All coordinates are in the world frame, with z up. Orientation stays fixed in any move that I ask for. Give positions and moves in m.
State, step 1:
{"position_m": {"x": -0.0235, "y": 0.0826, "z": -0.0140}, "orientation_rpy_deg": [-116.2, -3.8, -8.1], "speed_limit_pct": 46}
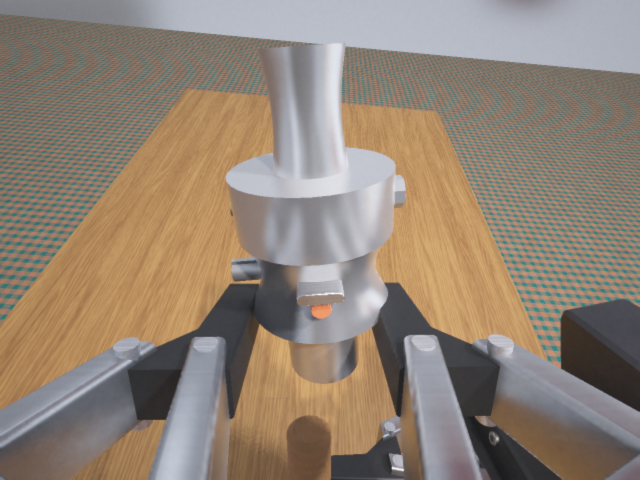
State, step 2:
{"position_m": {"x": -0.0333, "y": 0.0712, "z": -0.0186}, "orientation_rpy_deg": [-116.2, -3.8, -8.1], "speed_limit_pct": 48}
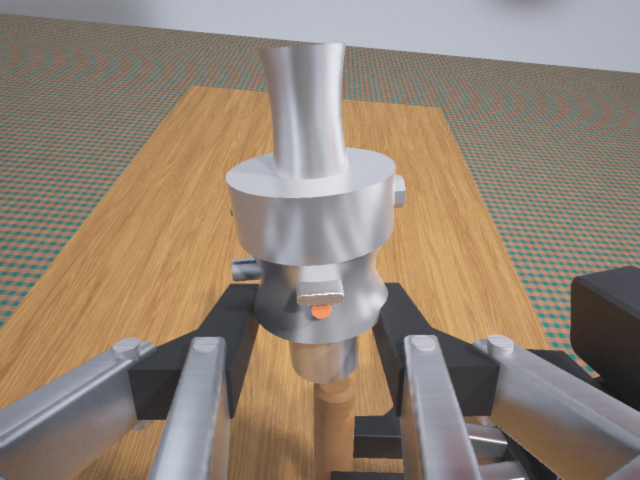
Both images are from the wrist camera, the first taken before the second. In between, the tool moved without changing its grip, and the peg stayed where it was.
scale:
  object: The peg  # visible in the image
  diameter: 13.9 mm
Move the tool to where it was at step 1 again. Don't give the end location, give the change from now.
{"x": 0.0098, "y": 0.0114, "z": 0.0046}
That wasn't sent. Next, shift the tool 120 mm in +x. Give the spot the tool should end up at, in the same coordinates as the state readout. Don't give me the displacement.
{"x": 0.0867, "y": 0.0712, "z": -0.0186}
